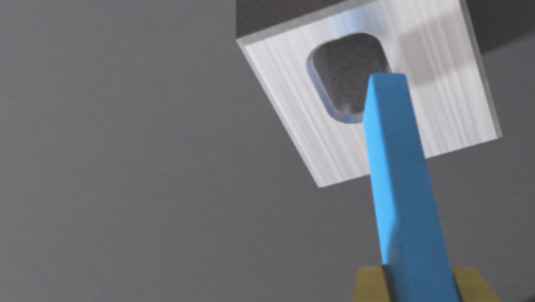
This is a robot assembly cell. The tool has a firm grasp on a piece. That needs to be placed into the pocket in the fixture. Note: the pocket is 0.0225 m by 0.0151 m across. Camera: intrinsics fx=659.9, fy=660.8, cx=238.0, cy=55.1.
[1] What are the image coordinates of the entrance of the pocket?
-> (357, 80)

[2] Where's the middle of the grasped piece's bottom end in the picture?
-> (383, 97)

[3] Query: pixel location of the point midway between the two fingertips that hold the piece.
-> (410, 280)

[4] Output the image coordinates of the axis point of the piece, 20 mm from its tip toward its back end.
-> (397, 170)

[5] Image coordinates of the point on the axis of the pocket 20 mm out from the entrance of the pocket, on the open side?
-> (371, 148)

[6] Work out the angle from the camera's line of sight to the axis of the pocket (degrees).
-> 42°

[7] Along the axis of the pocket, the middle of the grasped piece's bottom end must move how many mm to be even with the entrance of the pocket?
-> 6.6 mm

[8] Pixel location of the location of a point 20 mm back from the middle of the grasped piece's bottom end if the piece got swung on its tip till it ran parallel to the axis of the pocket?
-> (401, 170)

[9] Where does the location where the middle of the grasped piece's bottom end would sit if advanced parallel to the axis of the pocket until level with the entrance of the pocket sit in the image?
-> (378, 76)

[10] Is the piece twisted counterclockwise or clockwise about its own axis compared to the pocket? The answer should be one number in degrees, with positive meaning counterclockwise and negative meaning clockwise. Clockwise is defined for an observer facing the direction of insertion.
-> -24

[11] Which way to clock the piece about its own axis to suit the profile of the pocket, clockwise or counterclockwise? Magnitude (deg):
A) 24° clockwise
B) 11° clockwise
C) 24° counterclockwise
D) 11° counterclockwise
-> C

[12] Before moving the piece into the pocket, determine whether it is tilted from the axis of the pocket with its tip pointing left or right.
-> Right

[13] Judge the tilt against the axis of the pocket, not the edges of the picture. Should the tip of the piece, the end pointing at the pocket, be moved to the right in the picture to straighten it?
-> No

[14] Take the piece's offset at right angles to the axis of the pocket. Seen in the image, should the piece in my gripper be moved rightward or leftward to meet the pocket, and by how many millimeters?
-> Leftward, 4.6 mm

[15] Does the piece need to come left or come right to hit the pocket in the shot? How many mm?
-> Left, 4.6 mm

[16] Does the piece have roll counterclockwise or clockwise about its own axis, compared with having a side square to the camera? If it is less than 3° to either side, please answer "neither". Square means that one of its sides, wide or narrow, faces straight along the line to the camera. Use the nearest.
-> Clockwise
